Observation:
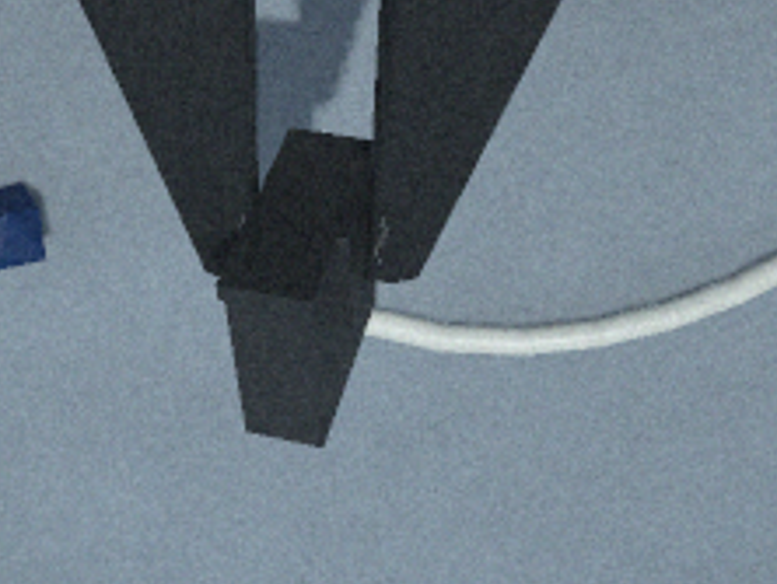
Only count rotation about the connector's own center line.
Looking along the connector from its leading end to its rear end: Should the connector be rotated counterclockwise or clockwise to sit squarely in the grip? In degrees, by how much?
Clockwise, 16°
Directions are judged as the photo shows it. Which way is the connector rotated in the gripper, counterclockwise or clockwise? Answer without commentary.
Clockwise
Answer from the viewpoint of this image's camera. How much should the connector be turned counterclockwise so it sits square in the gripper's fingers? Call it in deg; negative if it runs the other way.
16
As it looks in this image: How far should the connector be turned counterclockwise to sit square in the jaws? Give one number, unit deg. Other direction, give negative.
16
